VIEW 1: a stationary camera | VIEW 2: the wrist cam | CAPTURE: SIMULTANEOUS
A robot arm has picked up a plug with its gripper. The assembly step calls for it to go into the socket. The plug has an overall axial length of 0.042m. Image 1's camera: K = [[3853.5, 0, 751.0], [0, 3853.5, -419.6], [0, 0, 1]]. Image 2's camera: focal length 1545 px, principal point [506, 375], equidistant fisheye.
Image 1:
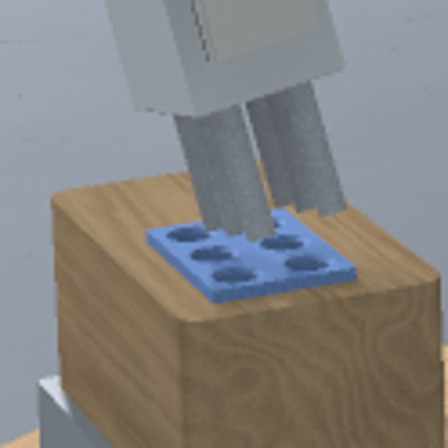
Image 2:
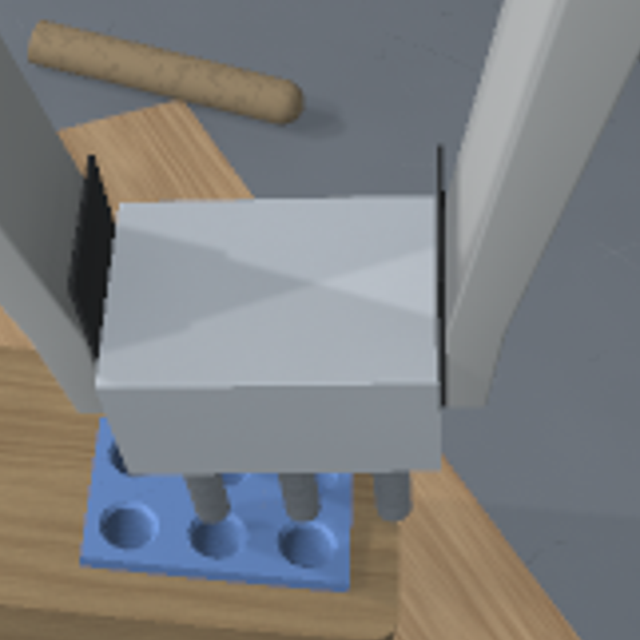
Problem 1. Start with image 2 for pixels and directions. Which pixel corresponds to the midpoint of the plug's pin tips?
[304, 466]
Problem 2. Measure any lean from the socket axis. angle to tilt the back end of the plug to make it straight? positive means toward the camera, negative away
-11°
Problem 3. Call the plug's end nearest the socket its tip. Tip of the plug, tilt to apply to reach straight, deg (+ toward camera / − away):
11°
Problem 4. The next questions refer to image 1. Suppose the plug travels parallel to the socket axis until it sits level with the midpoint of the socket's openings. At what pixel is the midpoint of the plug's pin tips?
[277, 265]
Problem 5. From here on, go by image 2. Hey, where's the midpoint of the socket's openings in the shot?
[221, 498]
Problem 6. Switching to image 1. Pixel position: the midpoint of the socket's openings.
[249, 248]
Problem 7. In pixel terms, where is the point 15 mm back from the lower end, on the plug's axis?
[249, 129]
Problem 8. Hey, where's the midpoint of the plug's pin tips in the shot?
[275, 220]
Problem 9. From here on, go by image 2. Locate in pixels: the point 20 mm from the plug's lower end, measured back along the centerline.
[289, 389]
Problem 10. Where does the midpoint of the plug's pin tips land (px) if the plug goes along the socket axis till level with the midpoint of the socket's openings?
[297, 499]
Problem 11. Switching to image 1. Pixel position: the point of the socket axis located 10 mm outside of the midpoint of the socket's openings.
[247, 188]
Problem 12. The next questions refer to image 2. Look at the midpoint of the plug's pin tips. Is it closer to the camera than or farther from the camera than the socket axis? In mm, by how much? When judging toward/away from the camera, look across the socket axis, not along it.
2.1 mm farther
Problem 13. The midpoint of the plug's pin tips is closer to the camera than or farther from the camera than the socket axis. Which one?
Farther
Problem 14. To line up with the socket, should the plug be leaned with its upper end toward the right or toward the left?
Its upper end should be leaned toward the right.
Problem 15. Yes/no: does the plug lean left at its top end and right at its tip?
yes
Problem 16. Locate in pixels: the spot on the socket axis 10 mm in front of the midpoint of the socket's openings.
[227, 453]
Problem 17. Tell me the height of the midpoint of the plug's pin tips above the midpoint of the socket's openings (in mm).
7.4
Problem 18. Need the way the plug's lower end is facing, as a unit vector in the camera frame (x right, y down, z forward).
[-0.02, 0.52, 0.85]
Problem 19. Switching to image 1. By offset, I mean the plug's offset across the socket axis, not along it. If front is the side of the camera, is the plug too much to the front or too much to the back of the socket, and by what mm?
Too much to the front, 9.7 mm.
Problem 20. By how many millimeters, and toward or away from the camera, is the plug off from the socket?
9.7 mm toward the camera.
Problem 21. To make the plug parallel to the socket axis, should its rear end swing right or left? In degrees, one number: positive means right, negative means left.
13
